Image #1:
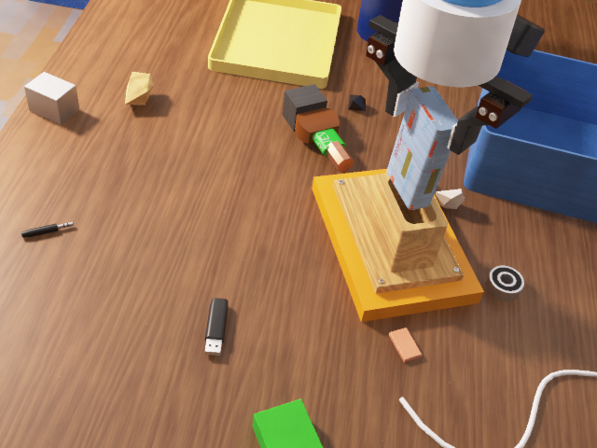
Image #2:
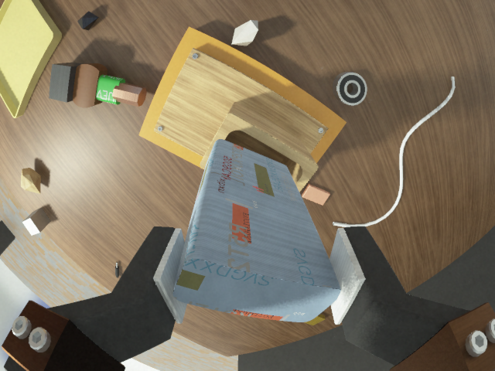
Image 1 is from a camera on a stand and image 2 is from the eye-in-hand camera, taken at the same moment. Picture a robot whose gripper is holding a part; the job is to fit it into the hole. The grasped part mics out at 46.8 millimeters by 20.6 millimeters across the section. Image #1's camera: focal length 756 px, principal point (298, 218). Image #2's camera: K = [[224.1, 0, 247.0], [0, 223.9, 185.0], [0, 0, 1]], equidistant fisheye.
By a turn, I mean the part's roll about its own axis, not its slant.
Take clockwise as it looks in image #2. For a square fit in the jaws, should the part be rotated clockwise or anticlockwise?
anticlockwise
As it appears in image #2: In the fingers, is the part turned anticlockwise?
no
